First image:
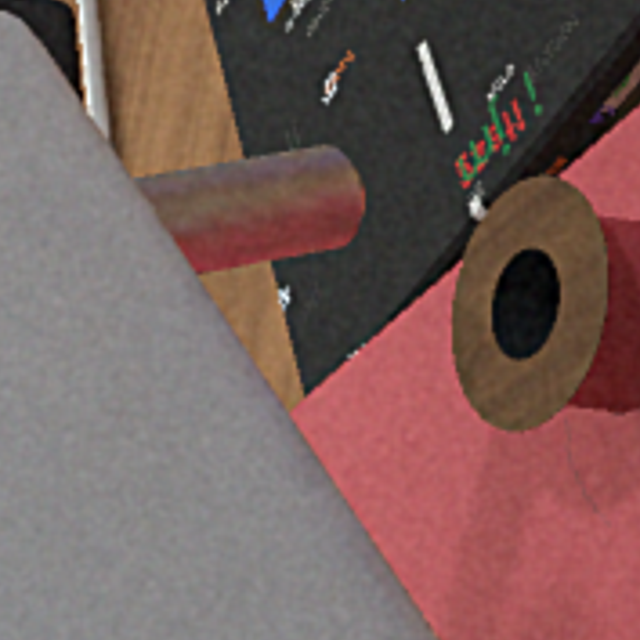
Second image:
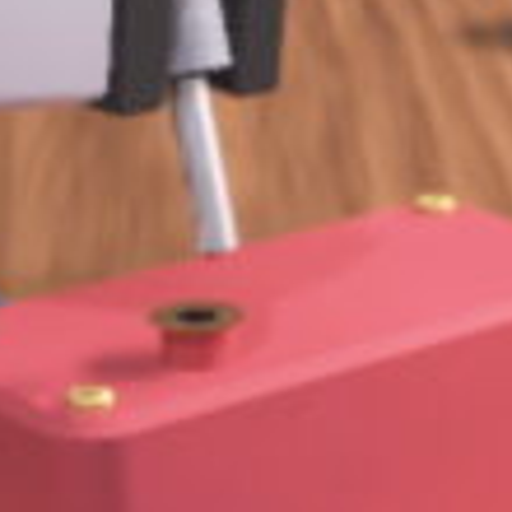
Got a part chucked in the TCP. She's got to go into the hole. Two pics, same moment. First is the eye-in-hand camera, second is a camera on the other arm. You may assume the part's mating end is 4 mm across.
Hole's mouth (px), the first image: (525, 304)
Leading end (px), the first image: (342, 194)
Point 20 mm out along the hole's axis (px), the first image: (44, 243)
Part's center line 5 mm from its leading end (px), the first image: (233, 214)
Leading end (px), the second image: (219, 256)
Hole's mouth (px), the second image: (196, 316)
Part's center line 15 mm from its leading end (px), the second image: (189, 104)
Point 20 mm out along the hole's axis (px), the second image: (188, 122)
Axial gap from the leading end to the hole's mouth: 7 mm
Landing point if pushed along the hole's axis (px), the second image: (221, 325)
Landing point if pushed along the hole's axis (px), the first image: (505, 217)
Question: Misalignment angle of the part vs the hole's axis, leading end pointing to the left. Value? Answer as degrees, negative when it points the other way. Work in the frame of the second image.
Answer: -9
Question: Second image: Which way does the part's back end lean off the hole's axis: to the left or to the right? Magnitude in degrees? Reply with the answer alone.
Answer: 9° left
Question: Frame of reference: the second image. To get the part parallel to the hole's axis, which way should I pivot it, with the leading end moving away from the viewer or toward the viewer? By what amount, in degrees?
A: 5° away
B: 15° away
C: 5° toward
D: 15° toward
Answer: B
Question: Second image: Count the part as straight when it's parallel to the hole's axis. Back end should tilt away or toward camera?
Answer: toward
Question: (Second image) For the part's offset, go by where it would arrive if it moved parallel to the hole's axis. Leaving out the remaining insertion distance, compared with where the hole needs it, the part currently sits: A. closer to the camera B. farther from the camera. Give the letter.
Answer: A
